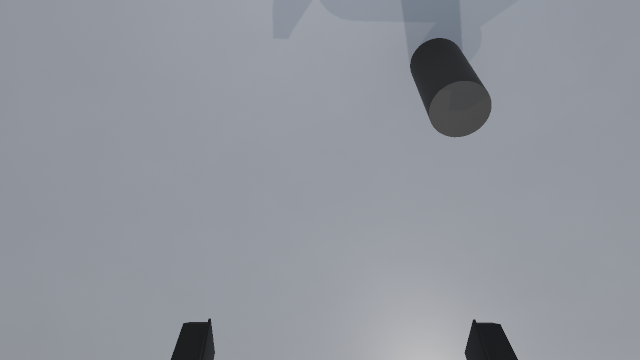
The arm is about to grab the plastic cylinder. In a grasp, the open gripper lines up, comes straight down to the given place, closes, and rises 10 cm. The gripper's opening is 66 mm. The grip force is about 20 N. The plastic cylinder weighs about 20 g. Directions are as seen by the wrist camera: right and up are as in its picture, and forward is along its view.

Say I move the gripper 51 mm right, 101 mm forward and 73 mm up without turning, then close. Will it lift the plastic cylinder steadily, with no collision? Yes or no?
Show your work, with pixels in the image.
Open fingertips: [373, 105] and [522, 107]
Their height above the table: 24 mm
Way in: clear.
The fingers overlap it by 24 mm from their tips.
Width at the pads: 22 mm
Once gripped, the pads press on it about 15° from head-on.
Weight: about 20 g
Center of mass: [447, 84], 9 mm horizontally from the middle of where it's gripped
The pads can hold that.
Answer: Yes

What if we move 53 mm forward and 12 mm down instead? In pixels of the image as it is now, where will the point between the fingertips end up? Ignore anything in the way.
[335, 329]

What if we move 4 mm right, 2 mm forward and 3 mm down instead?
[358, 346]

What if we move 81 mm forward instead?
[333, 279]

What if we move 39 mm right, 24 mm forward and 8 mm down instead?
[468, 341]

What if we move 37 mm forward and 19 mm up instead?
[337, 246]

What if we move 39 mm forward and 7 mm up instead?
[337, 281]
